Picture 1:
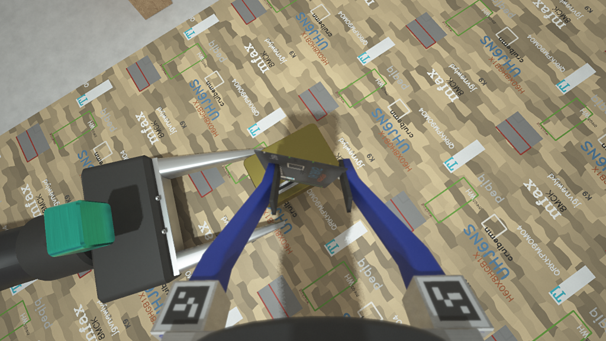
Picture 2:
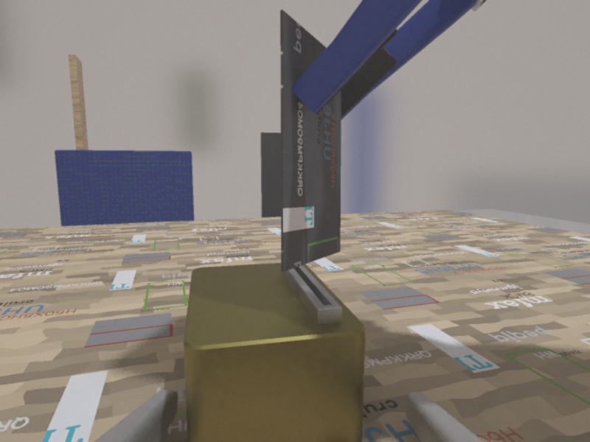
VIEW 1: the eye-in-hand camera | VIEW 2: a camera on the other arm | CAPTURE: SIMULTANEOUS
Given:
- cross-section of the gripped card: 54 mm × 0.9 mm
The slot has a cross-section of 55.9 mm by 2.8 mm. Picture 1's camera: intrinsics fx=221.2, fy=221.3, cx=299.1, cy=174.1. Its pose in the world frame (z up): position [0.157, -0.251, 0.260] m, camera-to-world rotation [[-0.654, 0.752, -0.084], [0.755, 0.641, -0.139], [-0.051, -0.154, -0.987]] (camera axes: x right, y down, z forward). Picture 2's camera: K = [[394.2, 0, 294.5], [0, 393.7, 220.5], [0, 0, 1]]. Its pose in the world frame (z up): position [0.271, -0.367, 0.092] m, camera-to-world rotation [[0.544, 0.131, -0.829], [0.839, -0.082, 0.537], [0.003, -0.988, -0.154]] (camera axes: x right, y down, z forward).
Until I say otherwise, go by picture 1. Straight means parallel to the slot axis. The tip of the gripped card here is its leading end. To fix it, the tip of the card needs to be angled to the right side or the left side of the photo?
It needs to be angled to the right side.

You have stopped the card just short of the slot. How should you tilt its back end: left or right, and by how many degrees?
Left, 5°

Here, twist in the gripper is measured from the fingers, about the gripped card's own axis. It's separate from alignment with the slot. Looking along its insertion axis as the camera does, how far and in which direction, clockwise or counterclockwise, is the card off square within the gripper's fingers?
It's 13° clockwise off square in the fingers.

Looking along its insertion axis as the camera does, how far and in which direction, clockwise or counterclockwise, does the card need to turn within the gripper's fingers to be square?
It needs to turn 13° counterclockwise in the fingers.

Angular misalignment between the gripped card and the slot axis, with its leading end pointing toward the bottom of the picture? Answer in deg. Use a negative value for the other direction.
2

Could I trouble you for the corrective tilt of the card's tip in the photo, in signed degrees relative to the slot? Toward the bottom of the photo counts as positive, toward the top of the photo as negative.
-2°

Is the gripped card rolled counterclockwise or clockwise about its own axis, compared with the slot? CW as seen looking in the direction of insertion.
Clockwise

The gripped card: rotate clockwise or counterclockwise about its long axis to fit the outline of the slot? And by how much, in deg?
40° counterclockwise

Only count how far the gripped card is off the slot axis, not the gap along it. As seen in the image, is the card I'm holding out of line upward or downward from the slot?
downward

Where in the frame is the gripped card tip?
[297, 182]

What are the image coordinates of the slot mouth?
[294, 180]

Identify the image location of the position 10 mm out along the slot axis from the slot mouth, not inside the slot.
[294, 179]

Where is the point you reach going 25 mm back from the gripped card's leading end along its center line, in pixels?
[297, 177]

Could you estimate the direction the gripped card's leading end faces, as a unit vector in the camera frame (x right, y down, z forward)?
[-0.04, 0.18, 0.98]

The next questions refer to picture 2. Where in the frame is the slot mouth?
[306, 279]

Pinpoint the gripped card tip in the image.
[315, 260]

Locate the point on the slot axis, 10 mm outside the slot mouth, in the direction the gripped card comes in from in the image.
[306, 255]

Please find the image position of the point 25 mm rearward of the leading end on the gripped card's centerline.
[315, 197]

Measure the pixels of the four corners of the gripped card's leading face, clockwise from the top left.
[283, 271], [337, 252], [339, 252], [285, 271]

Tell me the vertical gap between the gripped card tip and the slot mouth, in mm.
7.5

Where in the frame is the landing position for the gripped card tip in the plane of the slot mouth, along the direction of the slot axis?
[315, 278]

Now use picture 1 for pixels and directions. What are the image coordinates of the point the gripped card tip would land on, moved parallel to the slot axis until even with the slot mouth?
[297, 183]
